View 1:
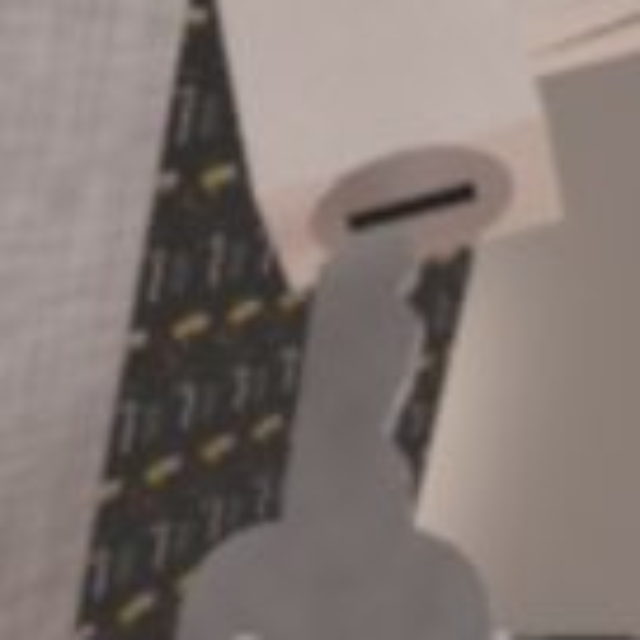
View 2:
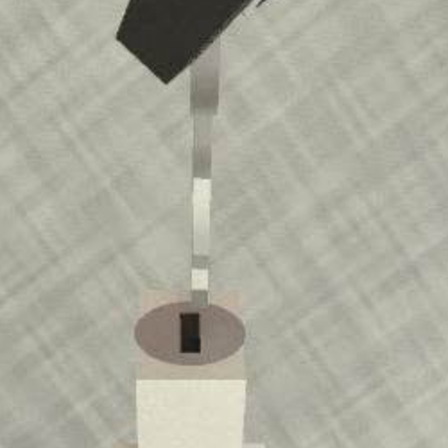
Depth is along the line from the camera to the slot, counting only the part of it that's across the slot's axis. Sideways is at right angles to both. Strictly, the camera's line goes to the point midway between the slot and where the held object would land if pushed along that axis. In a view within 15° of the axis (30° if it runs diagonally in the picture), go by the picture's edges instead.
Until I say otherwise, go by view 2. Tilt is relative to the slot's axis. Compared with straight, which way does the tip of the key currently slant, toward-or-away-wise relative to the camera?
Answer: Toward the camera

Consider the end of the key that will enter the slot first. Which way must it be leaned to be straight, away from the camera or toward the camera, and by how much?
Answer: Away from the camera, 16°

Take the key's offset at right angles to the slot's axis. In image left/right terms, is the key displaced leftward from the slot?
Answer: No

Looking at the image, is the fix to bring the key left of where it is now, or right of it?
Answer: The fix is to bring it left.

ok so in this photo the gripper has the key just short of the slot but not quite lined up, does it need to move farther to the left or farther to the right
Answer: farther to the left

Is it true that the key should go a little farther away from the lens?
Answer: No
